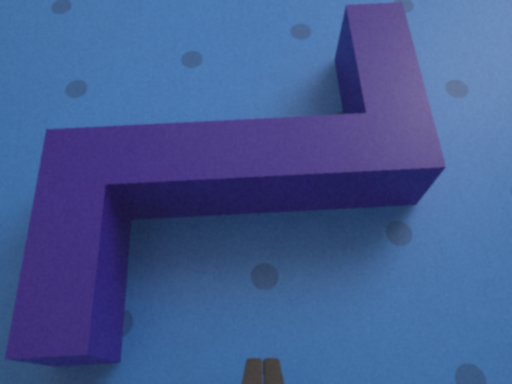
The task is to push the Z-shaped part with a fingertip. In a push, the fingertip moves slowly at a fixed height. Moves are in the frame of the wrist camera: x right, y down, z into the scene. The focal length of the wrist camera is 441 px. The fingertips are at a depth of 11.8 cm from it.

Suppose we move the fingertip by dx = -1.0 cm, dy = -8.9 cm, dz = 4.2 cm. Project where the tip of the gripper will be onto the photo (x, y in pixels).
(233, 86)

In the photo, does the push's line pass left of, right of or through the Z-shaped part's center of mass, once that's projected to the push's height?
Through it

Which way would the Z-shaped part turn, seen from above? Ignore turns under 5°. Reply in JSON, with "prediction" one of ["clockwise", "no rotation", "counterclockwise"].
{"prediction": "no rotation"}
